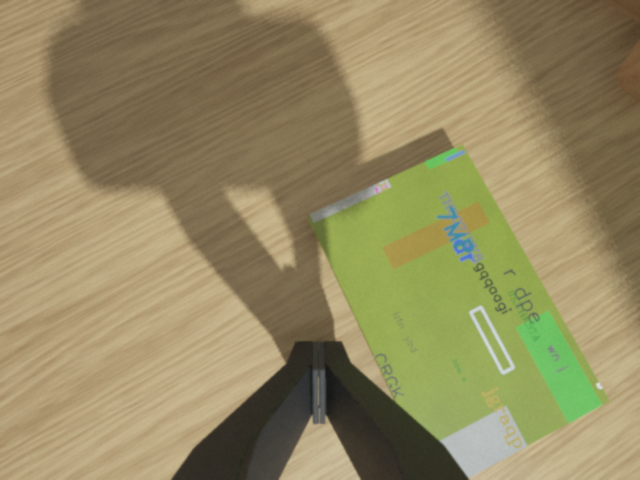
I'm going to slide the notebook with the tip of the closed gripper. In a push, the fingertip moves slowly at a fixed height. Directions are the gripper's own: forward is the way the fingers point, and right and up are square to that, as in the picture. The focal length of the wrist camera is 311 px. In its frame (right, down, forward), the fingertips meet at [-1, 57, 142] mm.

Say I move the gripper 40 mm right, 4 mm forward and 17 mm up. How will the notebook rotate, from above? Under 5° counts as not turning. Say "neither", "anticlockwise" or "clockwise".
neither

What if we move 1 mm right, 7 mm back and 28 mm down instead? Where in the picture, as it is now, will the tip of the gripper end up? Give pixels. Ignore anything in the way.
[321, 431]
